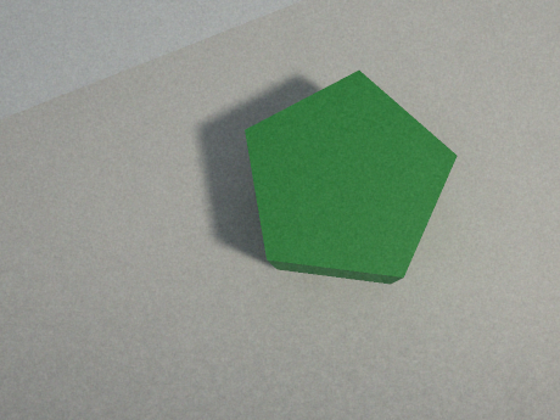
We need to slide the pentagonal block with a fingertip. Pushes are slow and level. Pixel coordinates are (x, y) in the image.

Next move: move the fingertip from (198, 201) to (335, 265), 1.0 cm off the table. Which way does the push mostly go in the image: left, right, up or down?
right

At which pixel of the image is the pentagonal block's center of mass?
(344, 189)

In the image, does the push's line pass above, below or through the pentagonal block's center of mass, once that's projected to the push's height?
Below it

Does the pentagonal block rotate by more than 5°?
Yes
